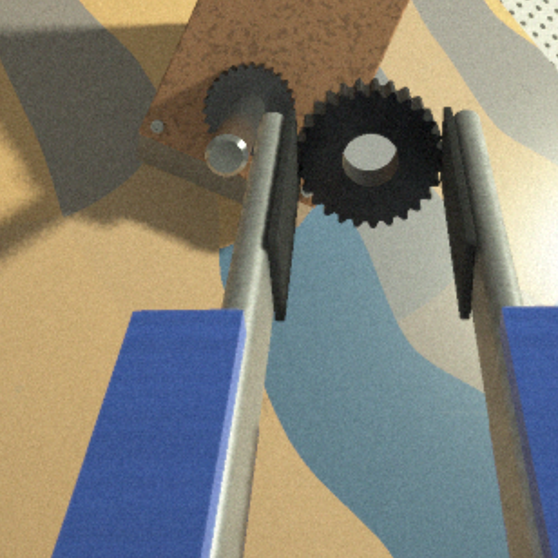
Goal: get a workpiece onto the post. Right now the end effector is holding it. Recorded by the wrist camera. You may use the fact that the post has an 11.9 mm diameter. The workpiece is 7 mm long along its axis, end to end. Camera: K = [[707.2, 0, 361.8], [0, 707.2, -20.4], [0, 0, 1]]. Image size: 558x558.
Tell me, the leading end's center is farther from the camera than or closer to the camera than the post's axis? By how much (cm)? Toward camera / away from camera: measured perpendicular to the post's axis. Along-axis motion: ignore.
closer, 2.01 cm
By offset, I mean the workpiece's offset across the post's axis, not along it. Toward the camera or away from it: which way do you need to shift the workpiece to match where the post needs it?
Away
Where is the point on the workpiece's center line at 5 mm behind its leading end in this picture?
(370, 155)
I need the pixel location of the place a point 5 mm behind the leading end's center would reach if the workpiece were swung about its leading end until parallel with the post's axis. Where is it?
(370, 152)
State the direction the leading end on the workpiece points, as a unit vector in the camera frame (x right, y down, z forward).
[-0.03, -0.21, 0.98]
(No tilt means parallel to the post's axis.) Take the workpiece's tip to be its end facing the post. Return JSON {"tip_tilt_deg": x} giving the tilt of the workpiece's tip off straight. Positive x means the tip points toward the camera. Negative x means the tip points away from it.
{"tip_tilt_deg": 9}
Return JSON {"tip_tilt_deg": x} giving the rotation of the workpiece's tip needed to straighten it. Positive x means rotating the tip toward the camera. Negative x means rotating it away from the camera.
{"tip_tilt_deg": -9}
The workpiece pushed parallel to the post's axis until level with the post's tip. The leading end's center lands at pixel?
(362, 108)
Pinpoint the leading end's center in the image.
(369, 145)
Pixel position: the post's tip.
(225, 156)
